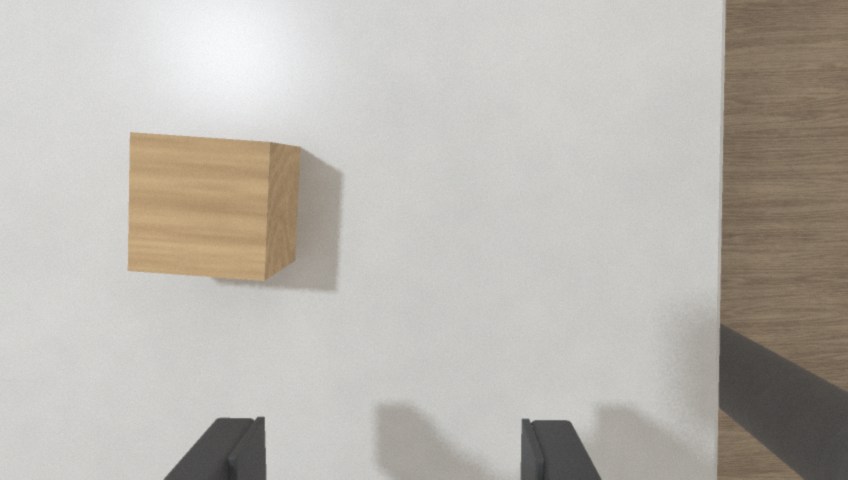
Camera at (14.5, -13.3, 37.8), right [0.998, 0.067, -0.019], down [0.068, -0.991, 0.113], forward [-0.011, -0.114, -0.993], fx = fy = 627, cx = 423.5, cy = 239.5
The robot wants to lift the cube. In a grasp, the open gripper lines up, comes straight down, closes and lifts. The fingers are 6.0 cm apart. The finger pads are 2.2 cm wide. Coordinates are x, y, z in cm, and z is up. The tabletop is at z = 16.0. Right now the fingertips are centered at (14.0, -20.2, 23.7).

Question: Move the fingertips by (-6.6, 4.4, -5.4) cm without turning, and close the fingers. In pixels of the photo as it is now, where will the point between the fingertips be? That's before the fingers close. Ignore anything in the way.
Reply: (205, 235)

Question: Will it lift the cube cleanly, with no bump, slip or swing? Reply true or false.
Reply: true
